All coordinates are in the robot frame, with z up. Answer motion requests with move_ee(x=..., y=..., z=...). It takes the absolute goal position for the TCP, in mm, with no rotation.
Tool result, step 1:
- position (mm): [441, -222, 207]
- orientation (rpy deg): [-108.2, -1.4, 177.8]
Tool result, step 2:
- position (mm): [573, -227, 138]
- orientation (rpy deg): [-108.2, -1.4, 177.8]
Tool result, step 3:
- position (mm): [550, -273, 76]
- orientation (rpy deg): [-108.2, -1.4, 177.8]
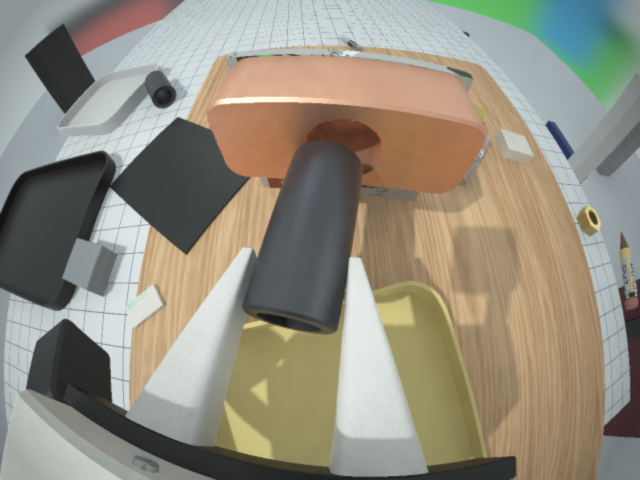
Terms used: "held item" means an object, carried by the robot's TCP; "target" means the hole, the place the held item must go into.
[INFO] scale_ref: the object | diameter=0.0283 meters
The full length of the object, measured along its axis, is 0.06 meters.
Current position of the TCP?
[550, -273, 76]
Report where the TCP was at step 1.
[441, -222, 207]
